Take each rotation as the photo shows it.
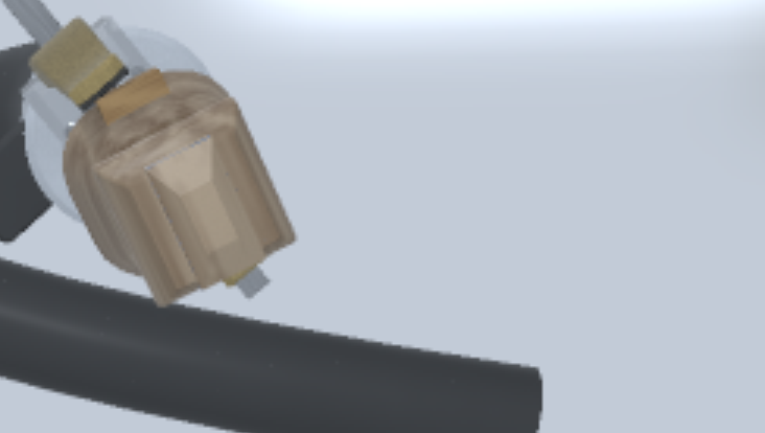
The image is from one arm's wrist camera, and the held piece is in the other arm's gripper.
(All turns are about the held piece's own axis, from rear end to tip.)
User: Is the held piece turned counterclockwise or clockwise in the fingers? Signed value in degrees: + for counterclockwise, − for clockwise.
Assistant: -14
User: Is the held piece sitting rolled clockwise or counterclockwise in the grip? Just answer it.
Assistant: clockwise
